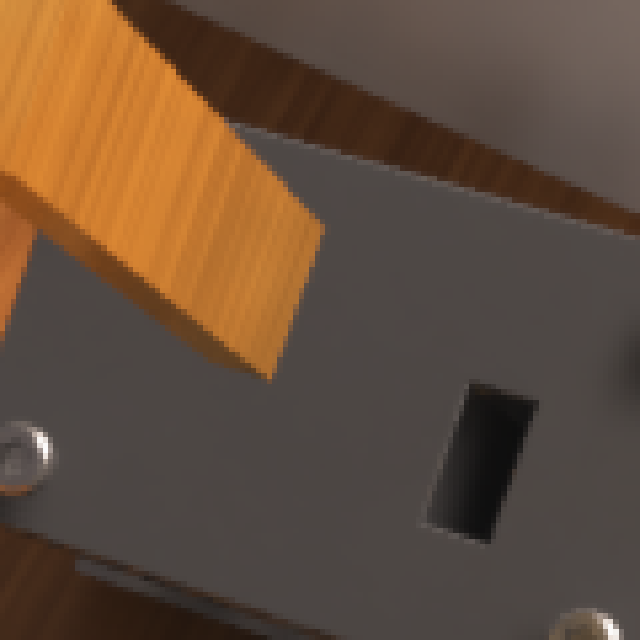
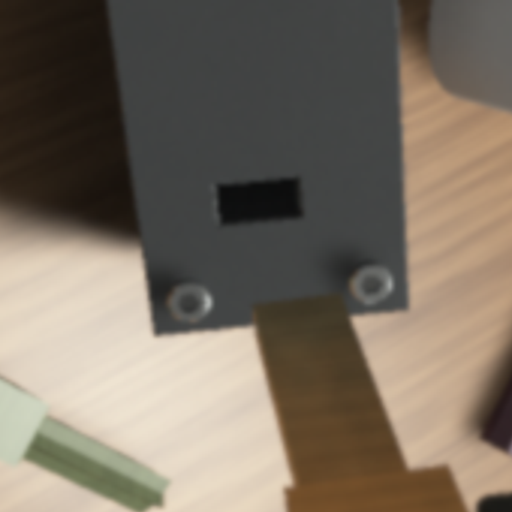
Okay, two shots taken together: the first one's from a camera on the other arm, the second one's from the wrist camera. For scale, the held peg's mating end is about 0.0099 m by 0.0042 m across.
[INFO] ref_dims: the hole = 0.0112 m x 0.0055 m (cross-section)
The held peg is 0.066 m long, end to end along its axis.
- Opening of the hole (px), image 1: [477, 463]
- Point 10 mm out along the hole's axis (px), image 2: [264, 229]
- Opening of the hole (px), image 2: [258, 201]
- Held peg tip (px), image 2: [298, 315]
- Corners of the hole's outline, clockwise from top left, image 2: [214, 185], [298, 177], [302, 216], [218, 225]

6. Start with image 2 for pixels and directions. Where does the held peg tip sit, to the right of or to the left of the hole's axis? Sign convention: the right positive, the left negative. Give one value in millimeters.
1.9

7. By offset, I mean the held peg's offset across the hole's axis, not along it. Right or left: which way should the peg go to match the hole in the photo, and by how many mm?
Left, 1.9 mm
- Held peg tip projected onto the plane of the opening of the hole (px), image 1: [452, 433]
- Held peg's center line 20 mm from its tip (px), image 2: [325, 400]
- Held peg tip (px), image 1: [267, 295]
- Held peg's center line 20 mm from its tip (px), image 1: [145, 186]

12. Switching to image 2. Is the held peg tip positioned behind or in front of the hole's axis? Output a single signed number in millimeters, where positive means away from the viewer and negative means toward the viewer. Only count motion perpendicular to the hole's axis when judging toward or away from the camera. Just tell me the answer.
-2.6

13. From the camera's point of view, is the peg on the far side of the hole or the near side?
The near side
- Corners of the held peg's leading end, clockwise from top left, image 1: [263, 209], [324, 227], [270, 380], [210, 362]
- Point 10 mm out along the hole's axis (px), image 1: [442, 437]
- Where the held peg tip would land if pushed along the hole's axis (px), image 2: [268, 180]
